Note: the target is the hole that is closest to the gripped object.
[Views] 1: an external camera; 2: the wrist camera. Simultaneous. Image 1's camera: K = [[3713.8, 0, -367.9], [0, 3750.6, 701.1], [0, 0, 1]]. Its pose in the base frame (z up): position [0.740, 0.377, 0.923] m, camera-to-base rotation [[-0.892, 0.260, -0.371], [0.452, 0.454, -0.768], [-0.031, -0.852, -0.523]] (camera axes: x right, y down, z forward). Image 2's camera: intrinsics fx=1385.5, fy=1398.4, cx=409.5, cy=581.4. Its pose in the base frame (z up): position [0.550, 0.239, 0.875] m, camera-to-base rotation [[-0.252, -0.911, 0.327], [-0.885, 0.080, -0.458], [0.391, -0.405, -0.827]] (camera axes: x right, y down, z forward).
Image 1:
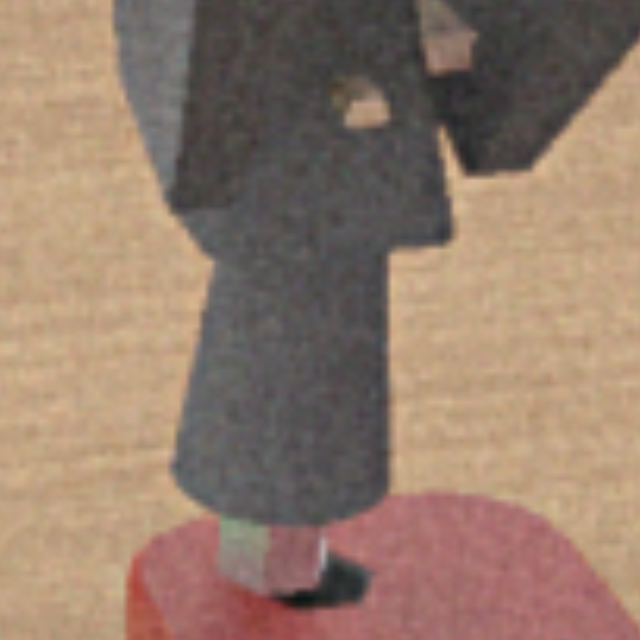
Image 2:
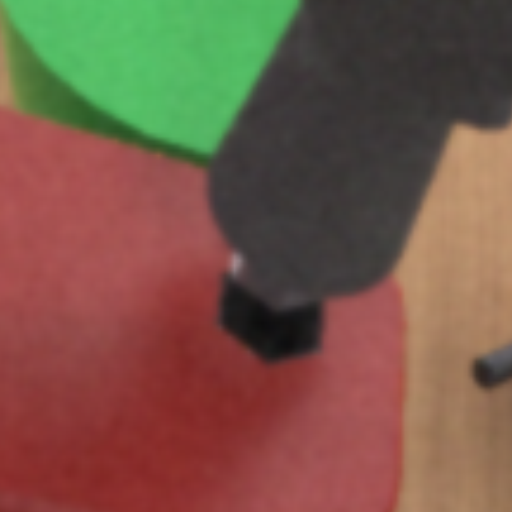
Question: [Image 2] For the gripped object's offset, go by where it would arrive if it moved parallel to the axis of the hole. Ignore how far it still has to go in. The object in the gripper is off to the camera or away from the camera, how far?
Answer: Away from the camera, 3 mm.
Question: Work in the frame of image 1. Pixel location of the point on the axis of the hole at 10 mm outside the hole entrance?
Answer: (320, 447)
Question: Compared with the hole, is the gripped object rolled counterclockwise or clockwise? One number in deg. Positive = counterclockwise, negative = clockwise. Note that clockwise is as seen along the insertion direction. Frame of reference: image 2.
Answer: 2
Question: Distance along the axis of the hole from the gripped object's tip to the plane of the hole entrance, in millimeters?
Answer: 1 mm
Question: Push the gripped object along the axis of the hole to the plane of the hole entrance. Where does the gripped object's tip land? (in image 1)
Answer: (269, 584)
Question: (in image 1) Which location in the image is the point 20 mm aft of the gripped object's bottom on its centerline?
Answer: (297, 299)
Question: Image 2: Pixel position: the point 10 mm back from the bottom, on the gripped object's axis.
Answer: (321, 179)
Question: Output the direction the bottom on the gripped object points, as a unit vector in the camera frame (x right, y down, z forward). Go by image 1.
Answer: [0.01, 0.84, 0.54]
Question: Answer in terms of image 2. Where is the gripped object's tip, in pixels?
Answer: (278, 268)
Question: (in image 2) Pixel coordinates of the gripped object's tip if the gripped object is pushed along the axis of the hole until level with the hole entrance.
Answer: (272, 279)
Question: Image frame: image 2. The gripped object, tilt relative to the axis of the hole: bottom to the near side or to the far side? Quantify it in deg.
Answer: 2 deg to the far side
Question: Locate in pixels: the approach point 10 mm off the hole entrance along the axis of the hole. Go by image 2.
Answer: (318, 227)
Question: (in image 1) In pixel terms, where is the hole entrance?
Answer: (310, 579)
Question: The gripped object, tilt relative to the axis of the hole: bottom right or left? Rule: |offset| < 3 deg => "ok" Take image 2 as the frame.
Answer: ok
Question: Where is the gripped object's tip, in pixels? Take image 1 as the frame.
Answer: (270, 567)
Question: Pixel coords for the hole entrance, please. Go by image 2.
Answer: (272, 312)
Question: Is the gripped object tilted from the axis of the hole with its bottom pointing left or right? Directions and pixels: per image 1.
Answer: left
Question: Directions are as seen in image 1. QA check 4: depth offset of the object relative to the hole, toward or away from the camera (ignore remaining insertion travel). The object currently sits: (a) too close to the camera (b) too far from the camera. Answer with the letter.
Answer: a
